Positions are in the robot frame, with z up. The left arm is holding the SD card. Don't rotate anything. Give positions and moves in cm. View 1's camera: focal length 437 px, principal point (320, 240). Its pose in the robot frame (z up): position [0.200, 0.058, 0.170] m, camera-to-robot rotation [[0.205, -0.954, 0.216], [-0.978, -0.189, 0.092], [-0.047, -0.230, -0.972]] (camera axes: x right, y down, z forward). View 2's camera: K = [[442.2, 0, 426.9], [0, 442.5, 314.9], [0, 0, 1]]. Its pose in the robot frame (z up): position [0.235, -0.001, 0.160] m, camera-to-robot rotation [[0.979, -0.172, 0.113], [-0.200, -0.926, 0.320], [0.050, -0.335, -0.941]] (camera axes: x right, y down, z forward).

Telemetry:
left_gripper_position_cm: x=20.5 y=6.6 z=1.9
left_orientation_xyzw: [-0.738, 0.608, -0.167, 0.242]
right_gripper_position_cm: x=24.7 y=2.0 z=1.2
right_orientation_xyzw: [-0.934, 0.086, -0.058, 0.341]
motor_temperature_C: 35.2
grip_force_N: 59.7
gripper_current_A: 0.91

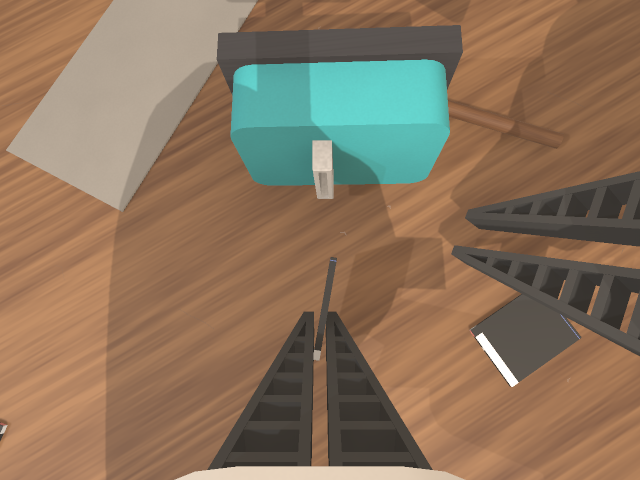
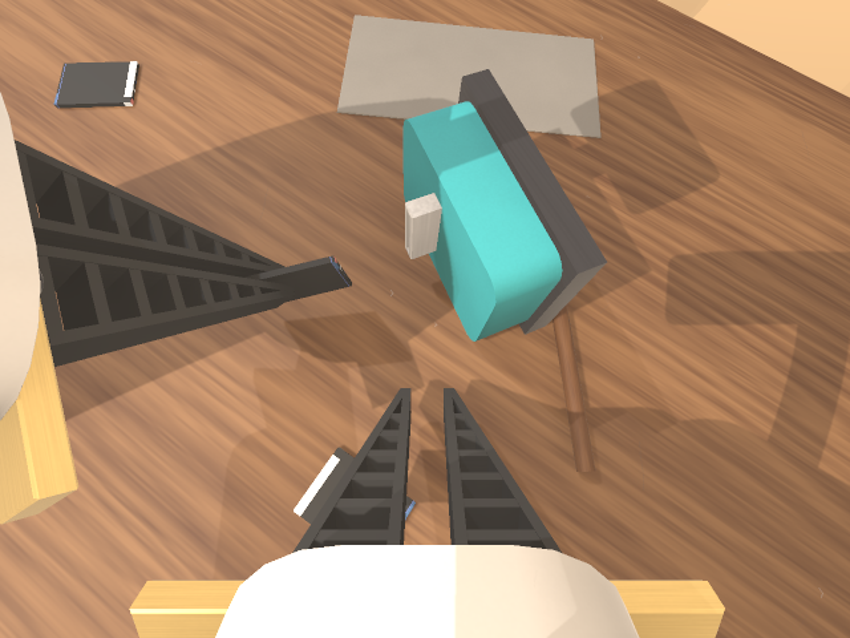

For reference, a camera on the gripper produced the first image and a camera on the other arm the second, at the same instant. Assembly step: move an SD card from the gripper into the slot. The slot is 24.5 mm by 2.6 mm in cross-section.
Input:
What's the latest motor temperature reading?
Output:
35.2 C
